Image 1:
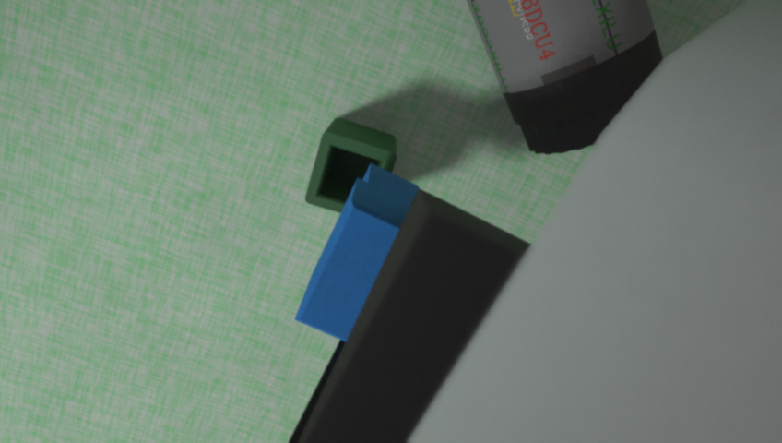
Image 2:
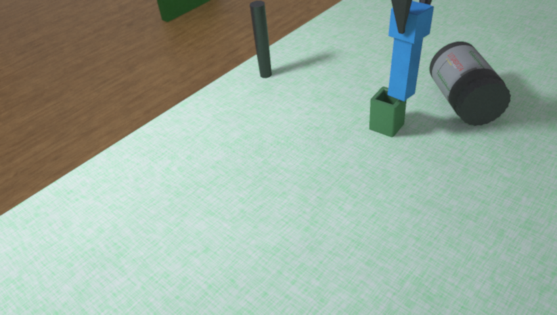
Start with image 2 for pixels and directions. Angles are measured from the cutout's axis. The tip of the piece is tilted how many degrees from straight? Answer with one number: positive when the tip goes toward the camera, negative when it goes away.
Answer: +5°
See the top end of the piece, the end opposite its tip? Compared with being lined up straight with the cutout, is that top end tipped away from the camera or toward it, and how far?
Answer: Away from the camera, 5 degrees.
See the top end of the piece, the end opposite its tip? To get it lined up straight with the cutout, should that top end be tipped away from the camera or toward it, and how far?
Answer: Toward the camera, 5 degrees.
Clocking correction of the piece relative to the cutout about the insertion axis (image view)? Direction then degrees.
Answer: CCW 8 deg
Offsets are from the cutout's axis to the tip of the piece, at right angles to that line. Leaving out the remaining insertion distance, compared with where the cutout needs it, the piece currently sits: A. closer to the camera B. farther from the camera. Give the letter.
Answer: A
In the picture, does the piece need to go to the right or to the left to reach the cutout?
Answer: It needs to go to the left.
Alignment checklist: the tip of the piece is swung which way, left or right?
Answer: left
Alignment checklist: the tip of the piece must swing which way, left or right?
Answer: right
